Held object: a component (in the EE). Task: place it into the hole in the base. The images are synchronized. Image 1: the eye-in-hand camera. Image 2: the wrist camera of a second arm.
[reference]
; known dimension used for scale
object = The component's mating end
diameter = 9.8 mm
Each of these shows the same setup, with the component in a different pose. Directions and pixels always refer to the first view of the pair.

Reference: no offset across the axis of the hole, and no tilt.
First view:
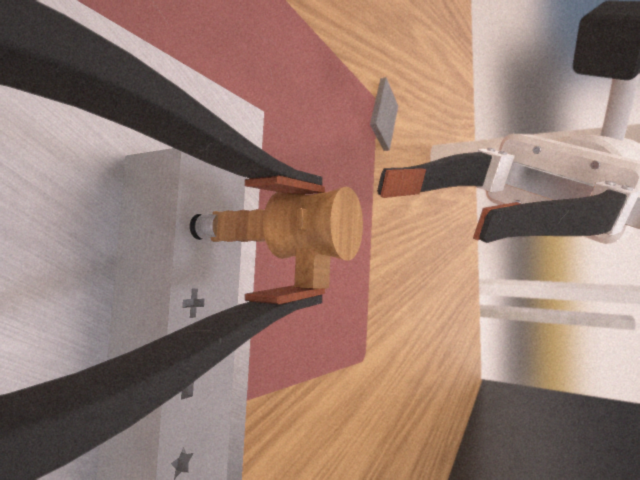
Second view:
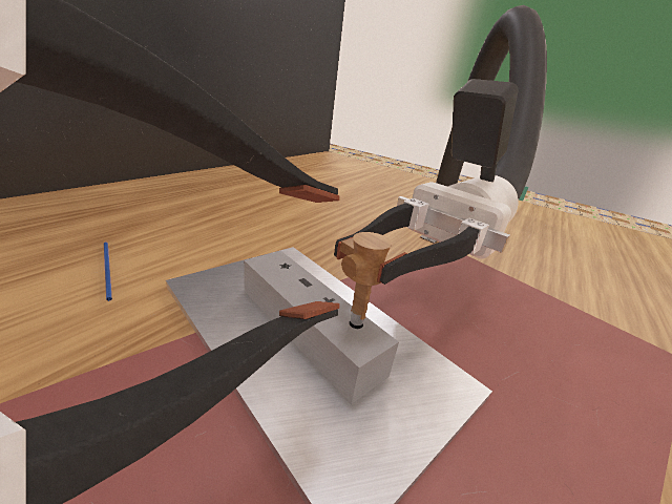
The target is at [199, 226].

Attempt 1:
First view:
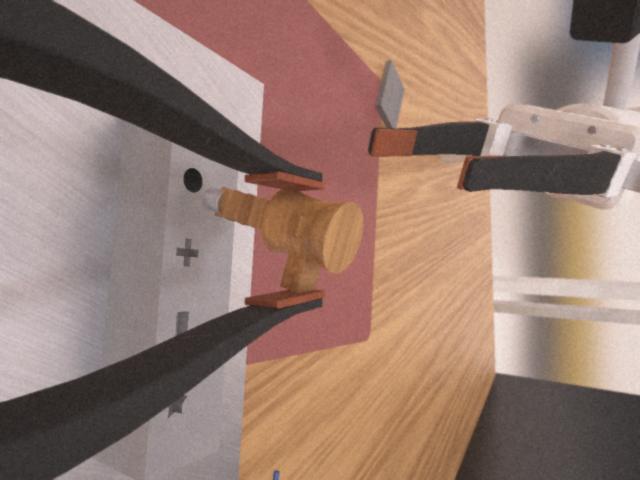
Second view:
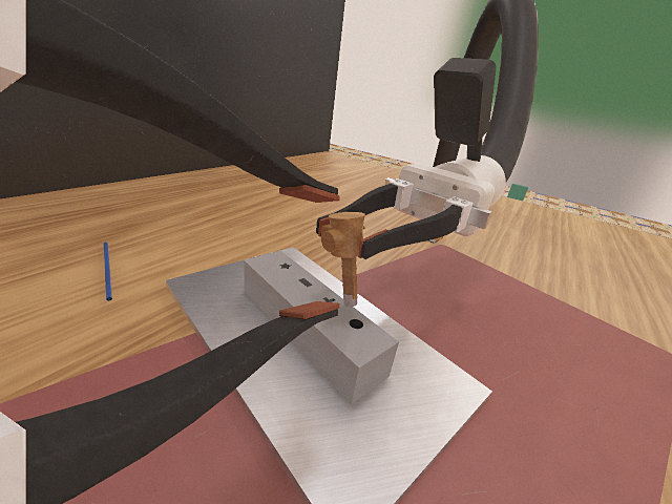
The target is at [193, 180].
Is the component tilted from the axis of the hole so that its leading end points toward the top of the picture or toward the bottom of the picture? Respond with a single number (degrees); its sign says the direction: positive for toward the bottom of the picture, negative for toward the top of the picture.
-14

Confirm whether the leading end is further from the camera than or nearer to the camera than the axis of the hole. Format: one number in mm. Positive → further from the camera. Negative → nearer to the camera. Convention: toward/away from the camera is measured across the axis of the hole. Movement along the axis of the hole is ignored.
-2.5

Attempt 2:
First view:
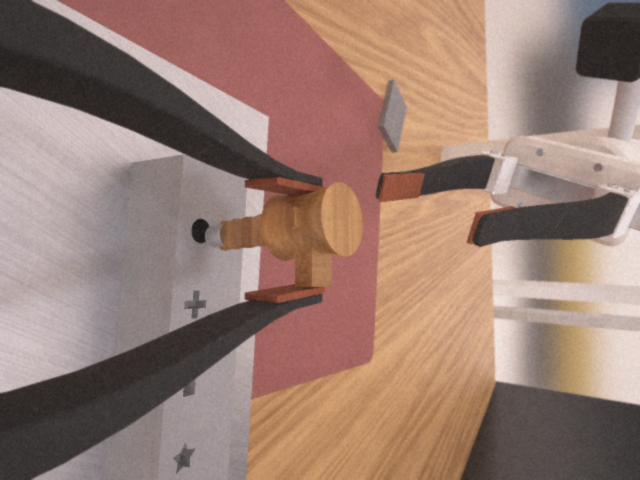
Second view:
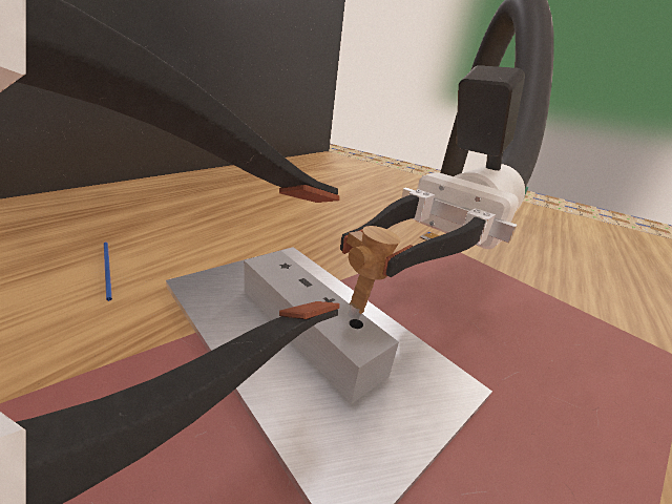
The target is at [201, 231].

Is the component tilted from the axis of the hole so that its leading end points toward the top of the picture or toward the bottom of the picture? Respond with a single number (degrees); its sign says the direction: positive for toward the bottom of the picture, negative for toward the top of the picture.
5

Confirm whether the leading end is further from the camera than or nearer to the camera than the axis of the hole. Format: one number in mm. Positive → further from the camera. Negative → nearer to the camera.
0.8

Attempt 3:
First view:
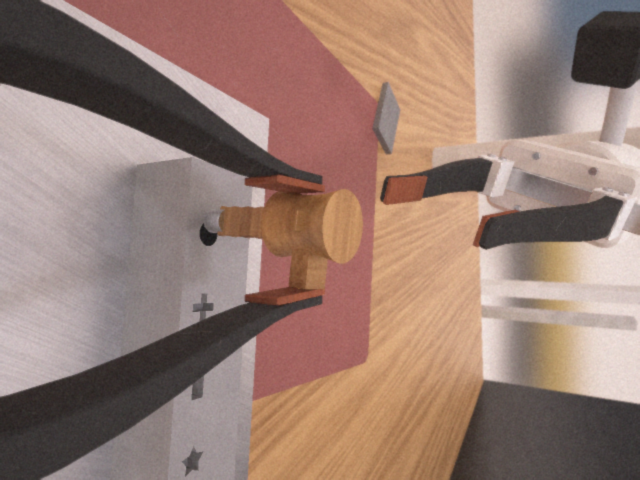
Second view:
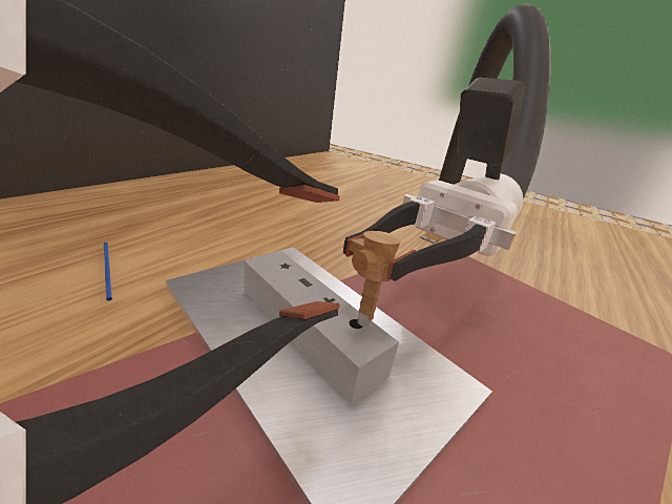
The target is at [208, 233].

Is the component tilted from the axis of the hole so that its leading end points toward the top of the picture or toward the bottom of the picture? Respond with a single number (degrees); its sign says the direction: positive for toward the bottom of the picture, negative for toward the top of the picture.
-3

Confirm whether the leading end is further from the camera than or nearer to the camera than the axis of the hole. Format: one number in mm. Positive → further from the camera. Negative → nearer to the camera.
-1.3

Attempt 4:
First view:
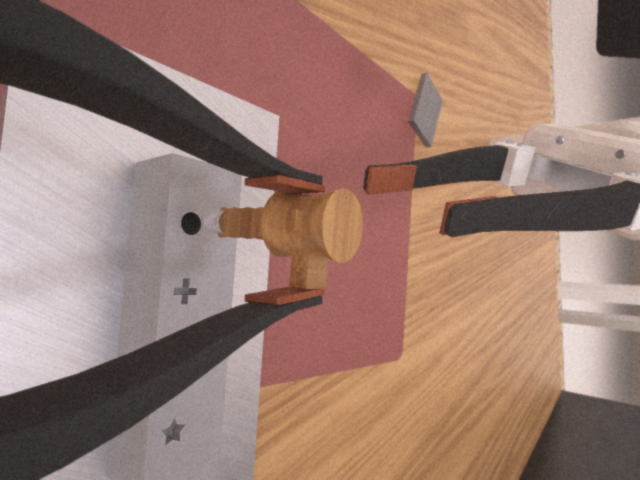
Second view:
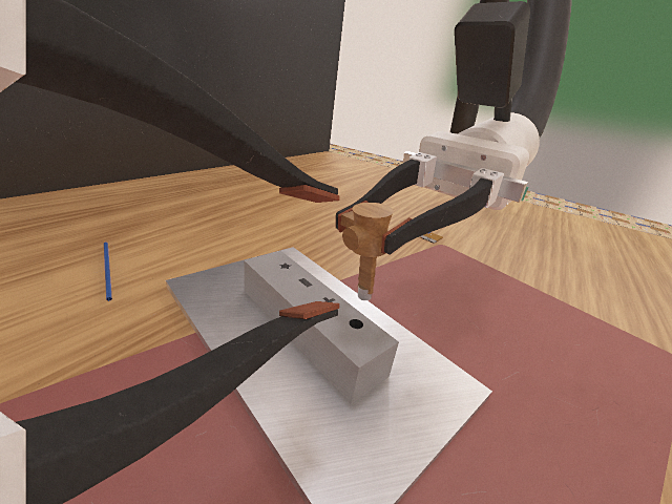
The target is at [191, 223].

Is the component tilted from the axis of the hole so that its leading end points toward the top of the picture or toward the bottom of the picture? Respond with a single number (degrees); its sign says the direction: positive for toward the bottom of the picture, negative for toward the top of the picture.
-3

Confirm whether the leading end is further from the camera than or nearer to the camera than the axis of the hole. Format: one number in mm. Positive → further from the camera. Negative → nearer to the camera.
-3.8

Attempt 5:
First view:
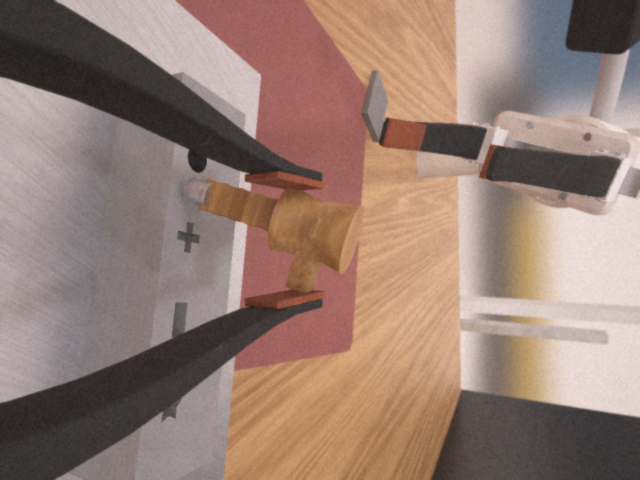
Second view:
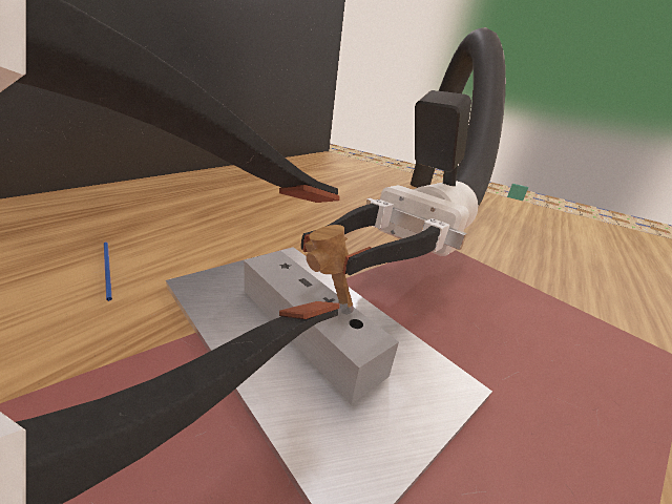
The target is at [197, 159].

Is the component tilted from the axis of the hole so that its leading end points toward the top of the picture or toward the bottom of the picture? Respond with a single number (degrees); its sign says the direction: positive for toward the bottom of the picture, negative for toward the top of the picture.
-19

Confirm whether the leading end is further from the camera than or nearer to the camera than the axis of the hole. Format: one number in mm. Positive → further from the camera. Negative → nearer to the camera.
-7.8
